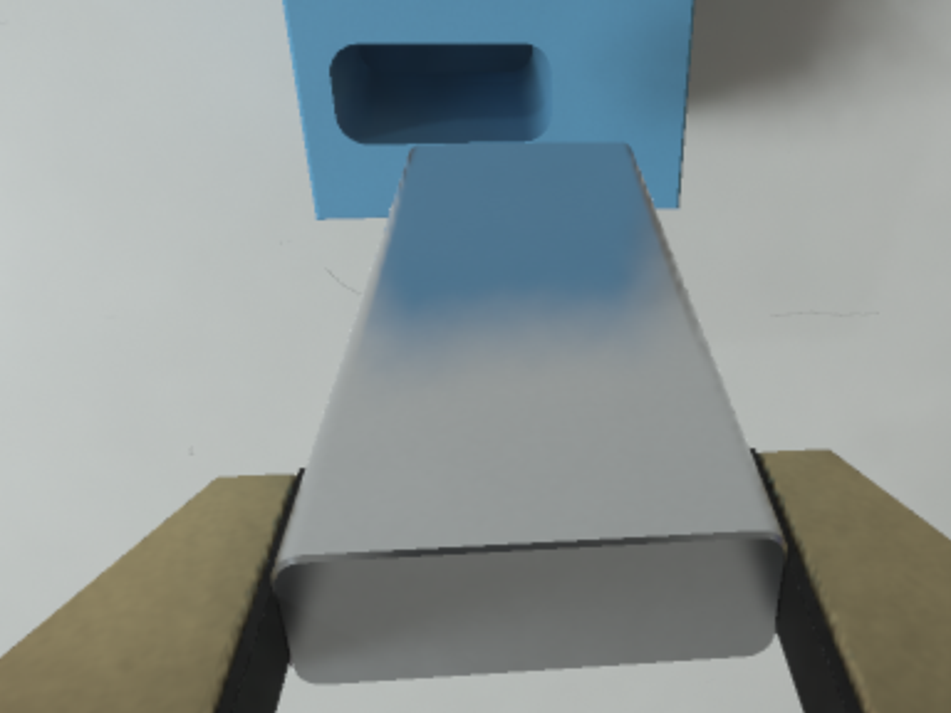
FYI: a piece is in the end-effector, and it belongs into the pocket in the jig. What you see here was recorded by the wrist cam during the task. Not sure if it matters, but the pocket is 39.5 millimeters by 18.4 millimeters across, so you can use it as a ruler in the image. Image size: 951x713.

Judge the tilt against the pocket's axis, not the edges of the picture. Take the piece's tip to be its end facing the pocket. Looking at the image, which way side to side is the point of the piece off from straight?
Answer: Right

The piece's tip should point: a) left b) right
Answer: a

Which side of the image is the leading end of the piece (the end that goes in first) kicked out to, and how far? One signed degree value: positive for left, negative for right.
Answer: -2.9°

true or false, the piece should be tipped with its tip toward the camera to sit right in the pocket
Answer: true

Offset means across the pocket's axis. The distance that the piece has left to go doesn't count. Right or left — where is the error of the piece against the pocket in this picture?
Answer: Right

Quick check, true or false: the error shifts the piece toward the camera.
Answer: False
